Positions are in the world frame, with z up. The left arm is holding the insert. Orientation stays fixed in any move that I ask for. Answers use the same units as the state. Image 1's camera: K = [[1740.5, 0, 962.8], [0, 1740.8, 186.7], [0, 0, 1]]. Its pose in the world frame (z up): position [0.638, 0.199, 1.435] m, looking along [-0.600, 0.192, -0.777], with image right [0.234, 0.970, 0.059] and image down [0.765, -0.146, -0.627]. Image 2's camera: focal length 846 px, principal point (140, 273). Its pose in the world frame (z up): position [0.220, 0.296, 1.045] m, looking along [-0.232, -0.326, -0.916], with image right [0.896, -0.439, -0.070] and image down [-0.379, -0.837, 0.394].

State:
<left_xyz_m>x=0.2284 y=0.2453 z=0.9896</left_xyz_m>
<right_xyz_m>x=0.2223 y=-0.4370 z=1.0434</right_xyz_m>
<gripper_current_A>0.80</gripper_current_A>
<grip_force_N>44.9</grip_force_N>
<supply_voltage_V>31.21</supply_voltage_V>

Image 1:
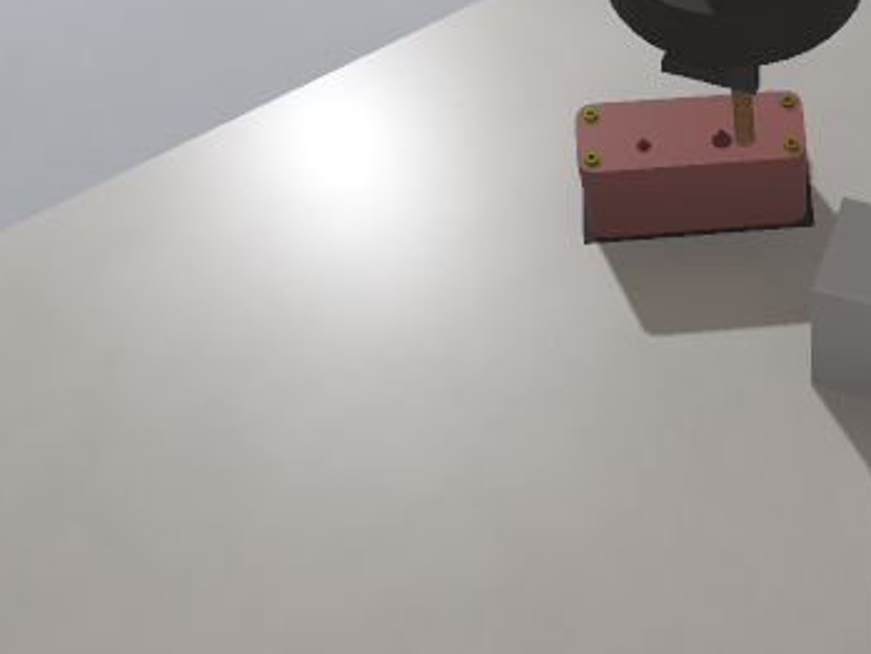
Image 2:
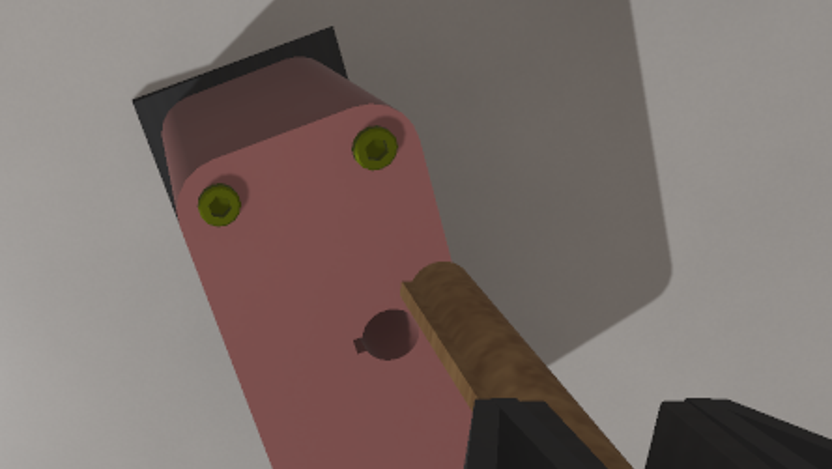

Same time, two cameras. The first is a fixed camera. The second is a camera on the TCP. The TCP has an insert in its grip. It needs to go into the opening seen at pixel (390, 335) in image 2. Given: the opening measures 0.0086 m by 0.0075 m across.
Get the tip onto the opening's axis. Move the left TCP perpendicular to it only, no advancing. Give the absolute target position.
x=0.2218 y=0.2377 z=0.9902
